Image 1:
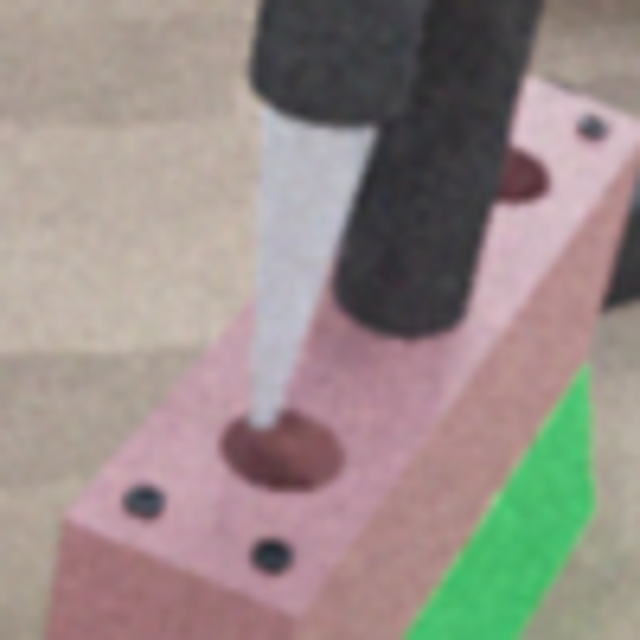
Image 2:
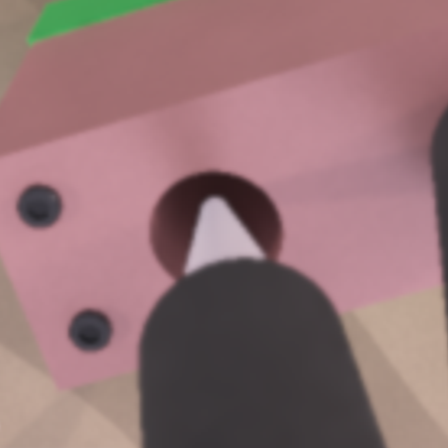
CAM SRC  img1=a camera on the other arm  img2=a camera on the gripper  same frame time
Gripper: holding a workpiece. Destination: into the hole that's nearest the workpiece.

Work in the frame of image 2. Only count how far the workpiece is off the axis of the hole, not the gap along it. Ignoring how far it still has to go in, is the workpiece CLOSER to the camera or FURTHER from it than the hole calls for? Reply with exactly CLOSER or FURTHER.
CLOSER
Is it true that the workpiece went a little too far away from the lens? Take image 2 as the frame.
No
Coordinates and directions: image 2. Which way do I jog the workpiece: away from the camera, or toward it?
away
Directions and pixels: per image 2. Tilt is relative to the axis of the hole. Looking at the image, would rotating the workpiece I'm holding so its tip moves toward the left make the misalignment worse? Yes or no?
Yes
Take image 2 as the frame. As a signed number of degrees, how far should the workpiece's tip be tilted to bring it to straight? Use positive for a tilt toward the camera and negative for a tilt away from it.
+8°
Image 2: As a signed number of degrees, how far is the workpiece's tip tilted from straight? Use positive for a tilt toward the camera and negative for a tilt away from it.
-8°
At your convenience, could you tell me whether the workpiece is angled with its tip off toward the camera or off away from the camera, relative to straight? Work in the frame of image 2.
Away
